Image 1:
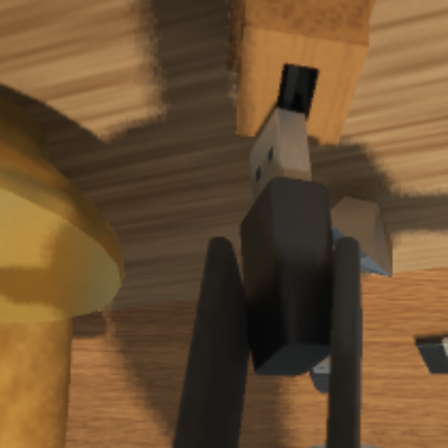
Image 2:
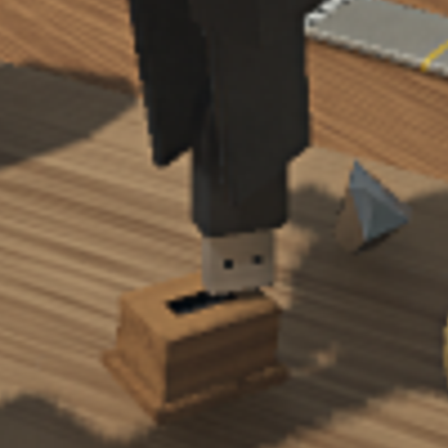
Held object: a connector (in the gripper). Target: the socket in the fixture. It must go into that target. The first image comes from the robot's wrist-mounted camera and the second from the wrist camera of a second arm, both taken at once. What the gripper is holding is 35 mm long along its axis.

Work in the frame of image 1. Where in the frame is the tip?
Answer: (276, 133)
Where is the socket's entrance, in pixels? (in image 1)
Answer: (296, 94)
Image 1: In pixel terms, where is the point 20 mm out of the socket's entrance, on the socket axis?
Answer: (290, 220)
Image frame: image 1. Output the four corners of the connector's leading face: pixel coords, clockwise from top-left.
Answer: (276, 106), (305, 113), (276, 157), (248, 152)
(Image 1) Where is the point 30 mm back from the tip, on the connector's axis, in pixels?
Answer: (291, 323)
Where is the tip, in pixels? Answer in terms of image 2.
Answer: (238, 285)
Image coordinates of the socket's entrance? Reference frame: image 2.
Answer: (200, 300)
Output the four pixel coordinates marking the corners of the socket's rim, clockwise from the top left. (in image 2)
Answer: (162, 302), (221, 284), (237, 298), (178, 317)
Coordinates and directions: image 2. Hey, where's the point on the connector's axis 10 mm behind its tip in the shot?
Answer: (238, 233)
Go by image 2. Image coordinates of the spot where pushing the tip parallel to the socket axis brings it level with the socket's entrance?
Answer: (236, 297)
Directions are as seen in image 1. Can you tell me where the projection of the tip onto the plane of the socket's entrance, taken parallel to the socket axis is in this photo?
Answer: (277, 119)
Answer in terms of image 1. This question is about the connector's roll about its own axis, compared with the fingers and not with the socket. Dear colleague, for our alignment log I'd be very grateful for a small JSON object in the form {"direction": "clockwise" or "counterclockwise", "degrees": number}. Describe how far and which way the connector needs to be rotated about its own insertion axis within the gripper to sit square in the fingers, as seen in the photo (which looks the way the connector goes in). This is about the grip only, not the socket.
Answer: {"direction": "counterclockwise", "degrees": 28}
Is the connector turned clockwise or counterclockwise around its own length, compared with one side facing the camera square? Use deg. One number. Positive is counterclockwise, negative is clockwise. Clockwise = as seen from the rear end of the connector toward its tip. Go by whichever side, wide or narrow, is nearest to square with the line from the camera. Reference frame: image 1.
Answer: -23
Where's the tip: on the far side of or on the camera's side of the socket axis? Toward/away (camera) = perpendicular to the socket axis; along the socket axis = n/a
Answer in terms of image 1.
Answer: far side
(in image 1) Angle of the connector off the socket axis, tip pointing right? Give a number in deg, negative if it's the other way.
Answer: -7
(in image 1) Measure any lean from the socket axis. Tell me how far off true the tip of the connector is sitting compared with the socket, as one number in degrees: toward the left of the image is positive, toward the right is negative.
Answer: 7°
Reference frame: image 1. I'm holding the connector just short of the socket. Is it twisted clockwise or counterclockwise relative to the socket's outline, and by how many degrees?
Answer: Clockwise, 15 degrees.
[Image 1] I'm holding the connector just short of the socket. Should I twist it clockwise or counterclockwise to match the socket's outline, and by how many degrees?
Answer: Counterclockwise, 15 degrees.
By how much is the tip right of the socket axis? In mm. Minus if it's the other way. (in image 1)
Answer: -2.5
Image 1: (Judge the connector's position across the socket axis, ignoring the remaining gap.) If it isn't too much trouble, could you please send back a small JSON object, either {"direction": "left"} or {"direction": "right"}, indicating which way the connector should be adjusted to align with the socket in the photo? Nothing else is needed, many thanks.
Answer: {"direction": "right"}
